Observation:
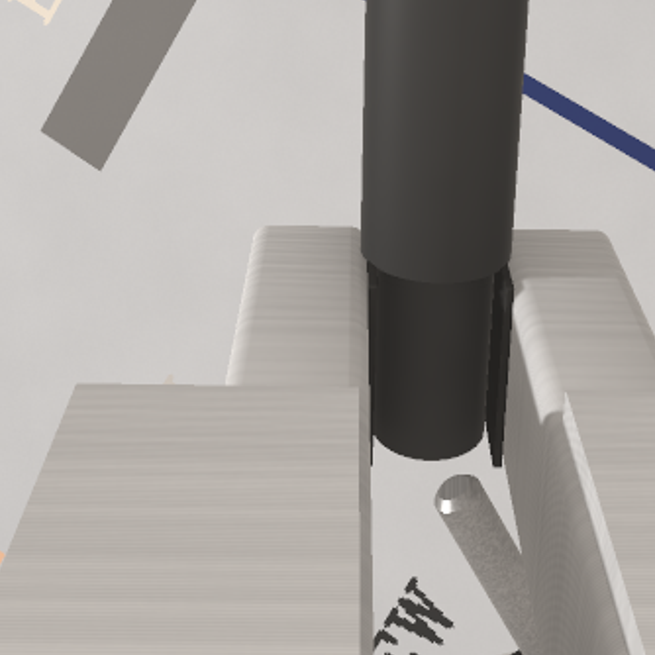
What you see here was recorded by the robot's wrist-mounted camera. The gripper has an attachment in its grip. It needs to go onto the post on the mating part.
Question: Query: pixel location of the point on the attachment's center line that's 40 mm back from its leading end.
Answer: (442, 95)
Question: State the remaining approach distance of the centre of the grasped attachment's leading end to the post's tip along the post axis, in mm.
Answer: 6.2 mm
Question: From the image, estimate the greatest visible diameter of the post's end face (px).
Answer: 34 px
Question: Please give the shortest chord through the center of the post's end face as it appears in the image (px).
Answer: 21 px
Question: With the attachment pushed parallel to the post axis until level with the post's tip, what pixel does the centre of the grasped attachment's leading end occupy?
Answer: (450, 468)
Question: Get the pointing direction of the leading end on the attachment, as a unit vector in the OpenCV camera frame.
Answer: [-0.02, 0.94, 0.34]
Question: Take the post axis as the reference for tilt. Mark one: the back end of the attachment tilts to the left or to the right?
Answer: right
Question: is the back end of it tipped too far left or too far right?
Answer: right
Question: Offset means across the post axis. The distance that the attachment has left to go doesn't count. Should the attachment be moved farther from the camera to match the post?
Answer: No
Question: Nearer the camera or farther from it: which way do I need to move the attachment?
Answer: Nearer the camera.
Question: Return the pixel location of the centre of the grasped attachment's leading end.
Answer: (427, 428)
